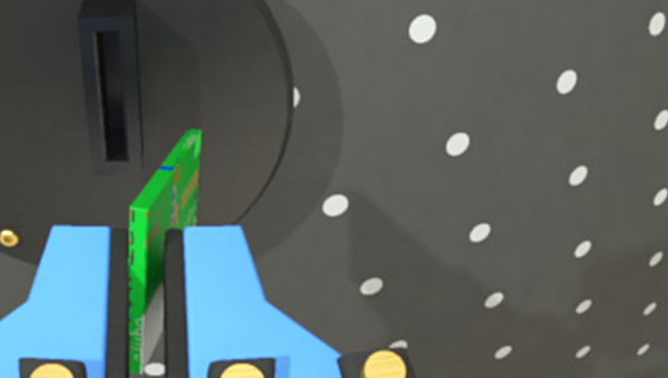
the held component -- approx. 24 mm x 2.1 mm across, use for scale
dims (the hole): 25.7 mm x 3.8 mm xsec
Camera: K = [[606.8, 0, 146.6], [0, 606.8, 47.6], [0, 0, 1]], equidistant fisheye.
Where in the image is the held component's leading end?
x=191, y=198
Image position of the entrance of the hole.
x=111, y=101
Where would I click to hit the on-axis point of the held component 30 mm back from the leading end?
x=140, y=290
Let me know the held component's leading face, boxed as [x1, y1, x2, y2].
[181, 128, 201, 261]
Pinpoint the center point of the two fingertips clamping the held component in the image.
x=147, y=250
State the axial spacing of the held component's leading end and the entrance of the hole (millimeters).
12.8 mm
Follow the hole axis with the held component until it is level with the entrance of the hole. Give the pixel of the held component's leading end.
x=186, y=156
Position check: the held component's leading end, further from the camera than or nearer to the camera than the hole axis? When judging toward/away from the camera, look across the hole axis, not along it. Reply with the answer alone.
Further
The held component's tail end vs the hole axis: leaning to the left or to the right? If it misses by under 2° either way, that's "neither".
Left
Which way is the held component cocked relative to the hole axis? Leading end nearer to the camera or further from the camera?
Further
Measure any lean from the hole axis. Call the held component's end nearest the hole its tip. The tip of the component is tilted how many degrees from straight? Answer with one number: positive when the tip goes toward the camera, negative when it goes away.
-13.6°
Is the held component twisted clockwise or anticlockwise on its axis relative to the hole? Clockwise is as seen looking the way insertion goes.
Clockwise
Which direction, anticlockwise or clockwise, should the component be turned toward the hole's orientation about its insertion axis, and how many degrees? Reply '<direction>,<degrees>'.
anticlockwise,2.5
